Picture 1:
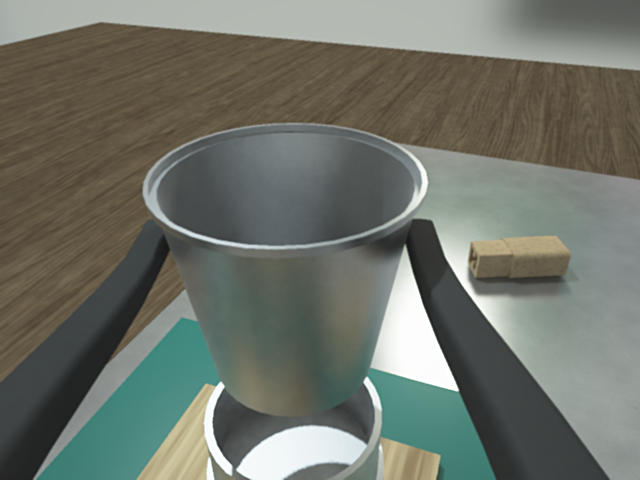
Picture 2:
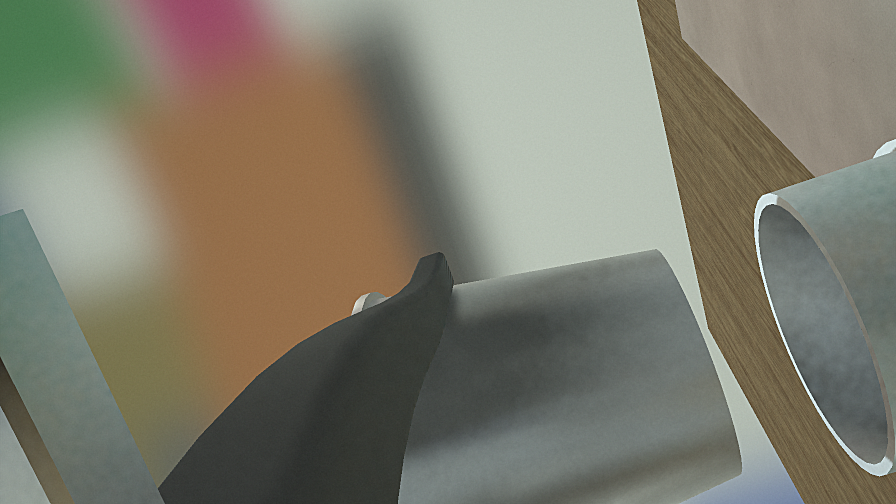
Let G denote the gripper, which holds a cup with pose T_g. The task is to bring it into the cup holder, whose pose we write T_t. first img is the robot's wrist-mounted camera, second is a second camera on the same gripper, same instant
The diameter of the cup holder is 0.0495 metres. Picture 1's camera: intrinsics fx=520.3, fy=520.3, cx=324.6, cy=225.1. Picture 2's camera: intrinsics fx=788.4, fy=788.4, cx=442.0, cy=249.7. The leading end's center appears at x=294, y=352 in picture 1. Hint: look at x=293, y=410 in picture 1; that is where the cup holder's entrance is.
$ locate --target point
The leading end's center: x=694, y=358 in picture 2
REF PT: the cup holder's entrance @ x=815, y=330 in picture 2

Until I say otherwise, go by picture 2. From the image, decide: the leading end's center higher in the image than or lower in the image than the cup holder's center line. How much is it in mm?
higher, 1.6 mm
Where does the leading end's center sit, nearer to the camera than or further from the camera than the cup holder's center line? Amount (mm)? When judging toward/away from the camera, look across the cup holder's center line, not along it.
further, 1.8 mm
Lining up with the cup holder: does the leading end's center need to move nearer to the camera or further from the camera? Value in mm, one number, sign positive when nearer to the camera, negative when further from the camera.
+1.8
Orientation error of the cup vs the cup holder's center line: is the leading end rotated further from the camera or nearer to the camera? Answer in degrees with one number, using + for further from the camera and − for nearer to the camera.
0
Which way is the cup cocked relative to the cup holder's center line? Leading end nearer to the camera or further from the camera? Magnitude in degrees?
0°
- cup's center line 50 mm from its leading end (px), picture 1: x=288, y=199
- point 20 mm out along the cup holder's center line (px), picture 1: x=291, y=363
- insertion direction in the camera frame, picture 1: [0.00, 0.86, 0.52]
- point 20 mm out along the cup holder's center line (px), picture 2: x=708, y=363
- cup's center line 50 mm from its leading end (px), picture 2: x=447, y=435
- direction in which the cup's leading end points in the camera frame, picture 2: [0.94, -0.32, -0.13]
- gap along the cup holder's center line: 22.0 mm
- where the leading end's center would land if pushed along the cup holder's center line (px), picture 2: x=809, y=323
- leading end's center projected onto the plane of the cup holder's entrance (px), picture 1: x=296, y=404
